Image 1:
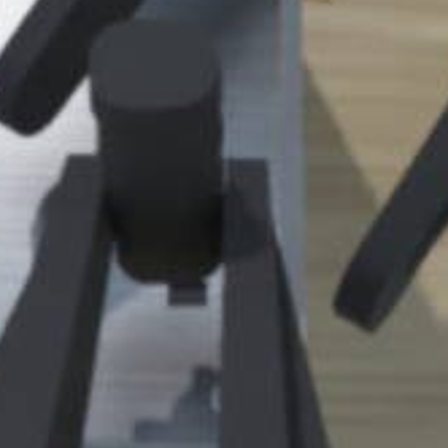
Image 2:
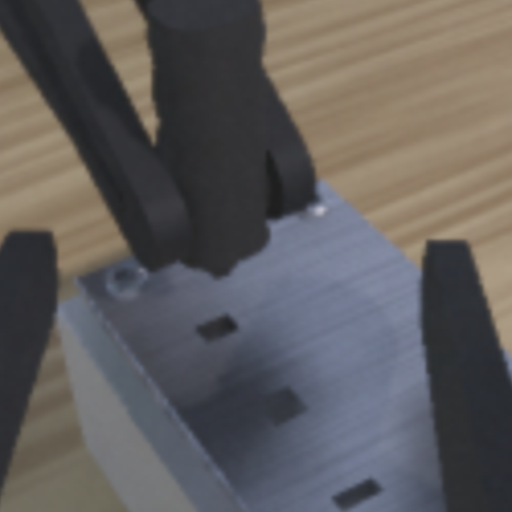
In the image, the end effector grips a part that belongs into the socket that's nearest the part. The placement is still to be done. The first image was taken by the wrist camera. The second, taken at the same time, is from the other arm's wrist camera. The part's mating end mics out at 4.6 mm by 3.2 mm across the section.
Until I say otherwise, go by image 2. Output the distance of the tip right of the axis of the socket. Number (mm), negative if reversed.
1.0
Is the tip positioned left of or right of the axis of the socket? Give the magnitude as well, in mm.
right, 1.0 mm
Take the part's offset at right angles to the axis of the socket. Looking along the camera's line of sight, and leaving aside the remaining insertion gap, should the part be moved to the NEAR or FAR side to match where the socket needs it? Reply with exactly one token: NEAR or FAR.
NEAR
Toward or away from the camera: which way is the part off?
Away from the camera
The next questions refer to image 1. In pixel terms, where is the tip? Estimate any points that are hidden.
[172, 269]
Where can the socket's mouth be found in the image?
[187, 293]
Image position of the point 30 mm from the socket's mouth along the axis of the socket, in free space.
[180, 158]
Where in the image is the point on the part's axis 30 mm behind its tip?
[158, 118]
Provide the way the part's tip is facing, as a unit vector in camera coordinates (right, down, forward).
[-0.02, 0.48, 0.88]
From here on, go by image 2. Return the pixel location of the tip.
[220, 274]
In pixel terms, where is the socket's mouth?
[217, 328]
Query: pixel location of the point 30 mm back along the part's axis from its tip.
[208, 71]
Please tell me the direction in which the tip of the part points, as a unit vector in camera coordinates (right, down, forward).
[-0.01, 0.70, 0.71]
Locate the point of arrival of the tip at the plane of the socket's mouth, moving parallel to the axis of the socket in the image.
[224, 320]
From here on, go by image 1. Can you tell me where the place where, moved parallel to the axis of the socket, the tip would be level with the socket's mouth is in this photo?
[175, 299]
